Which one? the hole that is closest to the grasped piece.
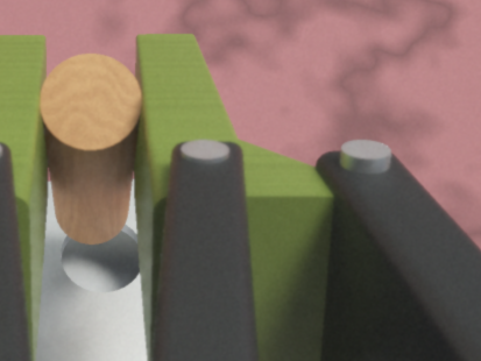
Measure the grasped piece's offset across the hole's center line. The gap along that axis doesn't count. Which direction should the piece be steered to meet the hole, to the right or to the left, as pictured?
It should be steered to the right.
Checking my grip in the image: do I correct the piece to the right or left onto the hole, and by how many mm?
Right, 2 mm
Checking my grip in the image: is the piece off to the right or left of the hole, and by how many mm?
Left, 2 mm
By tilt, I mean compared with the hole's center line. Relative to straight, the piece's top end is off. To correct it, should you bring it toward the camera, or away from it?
away
